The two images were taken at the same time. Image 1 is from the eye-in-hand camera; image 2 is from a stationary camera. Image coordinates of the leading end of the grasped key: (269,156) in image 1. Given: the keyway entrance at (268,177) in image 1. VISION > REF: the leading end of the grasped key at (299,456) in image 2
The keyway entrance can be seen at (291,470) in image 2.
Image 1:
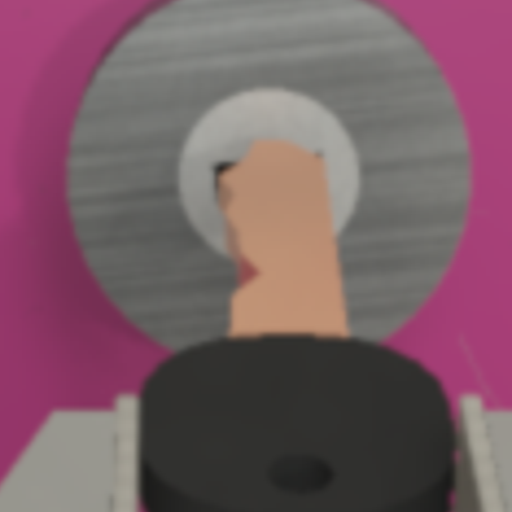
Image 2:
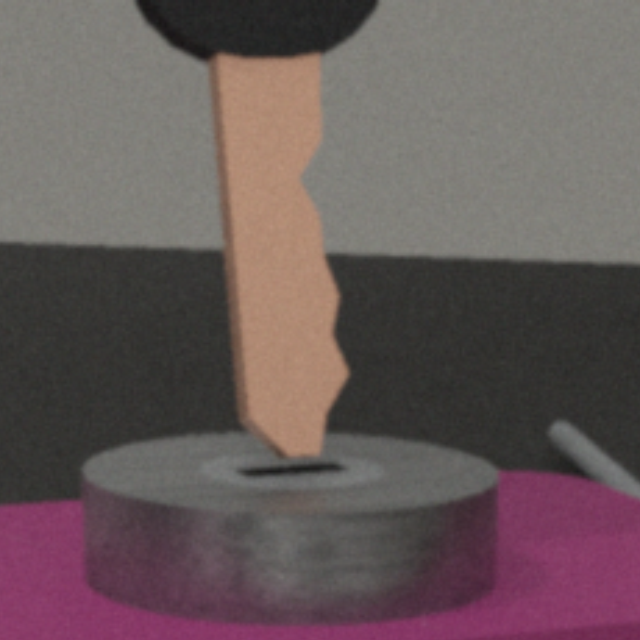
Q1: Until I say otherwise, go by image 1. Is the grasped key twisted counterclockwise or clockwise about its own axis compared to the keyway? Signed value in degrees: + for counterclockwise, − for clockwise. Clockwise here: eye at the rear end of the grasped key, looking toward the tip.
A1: -7

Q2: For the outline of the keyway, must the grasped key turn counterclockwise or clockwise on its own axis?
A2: counterclockwise

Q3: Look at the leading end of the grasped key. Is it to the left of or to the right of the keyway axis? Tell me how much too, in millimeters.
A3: 0.0 mm

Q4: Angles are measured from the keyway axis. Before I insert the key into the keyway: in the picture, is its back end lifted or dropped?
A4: Dropped

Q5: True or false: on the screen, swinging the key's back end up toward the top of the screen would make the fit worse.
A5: False

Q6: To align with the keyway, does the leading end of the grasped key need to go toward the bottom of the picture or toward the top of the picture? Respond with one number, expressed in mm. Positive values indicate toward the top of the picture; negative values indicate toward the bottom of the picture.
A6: -2.0

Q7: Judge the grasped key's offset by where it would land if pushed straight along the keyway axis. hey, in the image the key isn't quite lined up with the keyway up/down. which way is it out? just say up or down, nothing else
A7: up
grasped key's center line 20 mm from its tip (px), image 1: (281,289)
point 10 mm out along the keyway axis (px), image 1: (272,208)
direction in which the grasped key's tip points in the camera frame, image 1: [0.00, -0.34, 0.94]
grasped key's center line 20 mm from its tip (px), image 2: (275,183)
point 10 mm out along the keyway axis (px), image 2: (291,336)
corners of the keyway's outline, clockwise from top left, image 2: (231,470), (333,462), (351,470), (248,478)
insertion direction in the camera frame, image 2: [-0.03, 0.93, 0.36]
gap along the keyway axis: 1.4 mm
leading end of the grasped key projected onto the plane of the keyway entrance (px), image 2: (299,475)
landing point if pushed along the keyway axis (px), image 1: (269,152)
